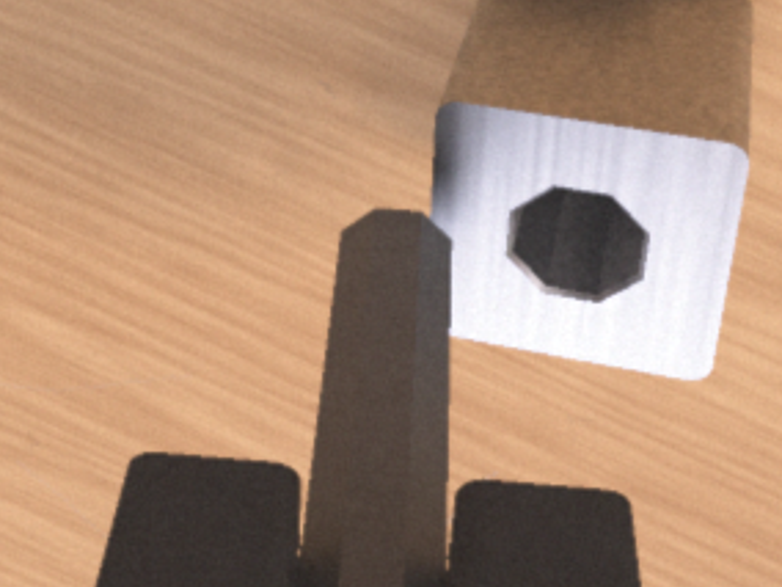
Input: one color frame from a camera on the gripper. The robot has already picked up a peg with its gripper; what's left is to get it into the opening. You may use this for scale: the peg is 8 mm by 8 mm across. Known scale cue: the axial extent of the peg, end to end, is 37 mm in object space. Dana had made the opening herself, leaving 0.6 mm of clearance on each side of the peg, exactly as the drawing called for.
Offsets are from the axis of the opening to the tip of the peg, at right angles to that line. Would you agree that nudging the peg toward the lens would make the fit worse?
No
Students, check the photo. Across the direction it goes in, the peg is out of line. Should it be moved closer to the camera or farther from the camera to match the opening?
Closer
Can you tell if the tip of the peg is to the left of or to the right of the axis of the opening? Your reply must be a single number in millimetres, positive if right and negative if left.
-12.4
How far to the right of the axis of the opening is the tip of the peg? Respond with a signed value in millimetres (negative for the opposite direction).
-12.4
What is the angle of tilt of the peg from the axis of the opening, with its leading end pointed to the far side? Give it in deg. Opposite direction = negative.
3
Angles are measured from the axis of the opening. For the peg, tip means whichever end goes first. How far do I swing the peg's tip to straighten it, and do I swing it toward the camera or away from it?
3°, toward the camera
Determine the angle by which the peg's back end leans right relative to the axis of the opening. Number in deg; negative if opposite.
10
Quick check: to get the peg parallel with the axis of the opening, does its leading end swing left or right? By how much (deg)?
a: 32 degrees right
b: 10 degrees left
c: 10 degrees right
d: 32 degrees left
c
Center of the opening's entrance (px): (576, 245)
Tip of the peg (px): (395, 253)
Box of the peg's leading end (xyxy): [339, 208, 451, 297]
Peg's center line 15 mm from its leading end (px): (384, 406)
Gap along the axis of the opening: 3.2 mm
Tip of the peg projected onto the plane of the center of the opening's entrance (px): (404, 226)
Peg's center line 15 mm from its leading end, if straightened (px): (341, 404)
